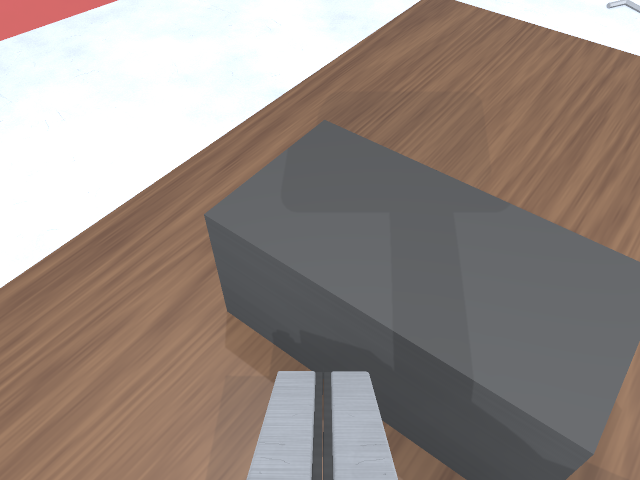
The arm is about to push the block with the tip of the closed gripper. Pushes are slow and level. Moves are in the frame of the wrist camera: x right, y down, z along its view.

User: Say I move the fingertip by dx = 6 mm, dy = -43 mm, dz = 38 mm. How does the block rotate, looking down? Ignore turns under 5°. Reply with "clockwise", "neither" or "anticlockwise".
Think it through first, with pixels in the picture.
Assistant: The push goes from (322, 414) to (340, 242).
In the picture, it goes mostly up.
The center of mass is at (411, 295). Projected to the push's height, it's at (416, 273).
The push's line passes left of the center of mass.
Pushing up, left of the center of mass, turns it clockwise.
Answer: clockwise

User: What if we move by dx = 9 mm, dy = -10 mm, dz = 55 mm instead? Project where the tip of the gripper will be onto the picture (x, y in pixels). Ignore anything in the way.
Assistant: (347, 335)

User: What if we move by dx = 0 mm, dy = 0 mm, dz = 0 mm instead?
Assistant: (324, 414)
